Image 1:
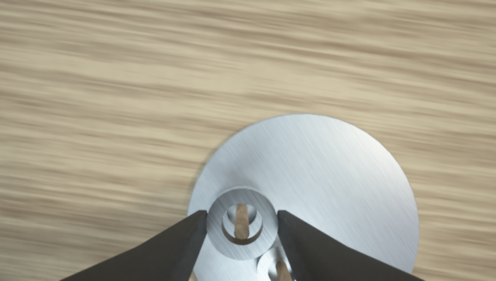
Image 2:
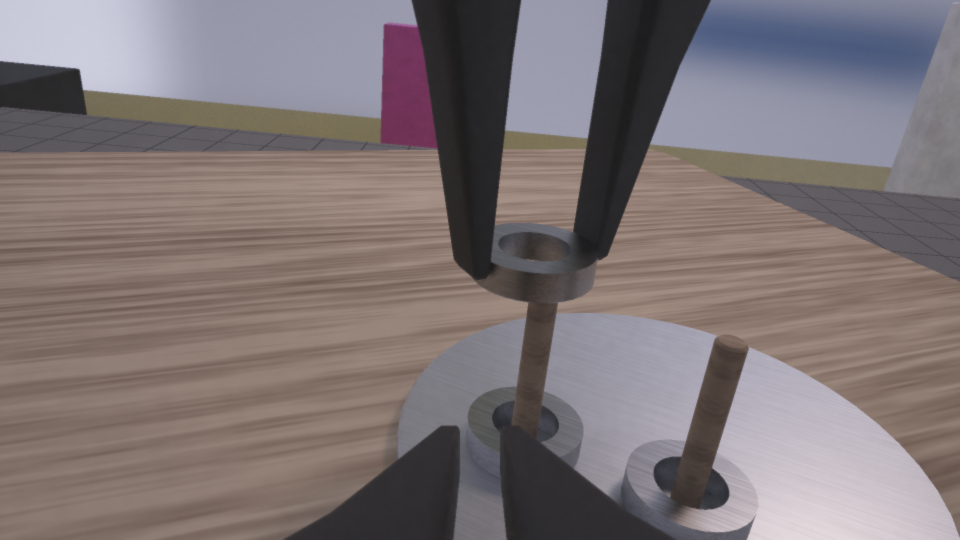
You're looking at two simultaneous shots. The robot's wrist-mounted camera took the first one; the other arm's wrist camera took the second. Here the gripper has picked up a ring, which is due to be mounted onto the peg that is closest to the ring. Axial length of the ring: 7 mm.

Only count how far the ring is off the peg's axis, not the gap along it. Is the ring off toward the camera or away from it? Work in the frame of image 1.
toward

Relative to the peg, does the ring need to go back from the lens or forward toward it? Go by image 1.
Back from the lens, 6 mm.
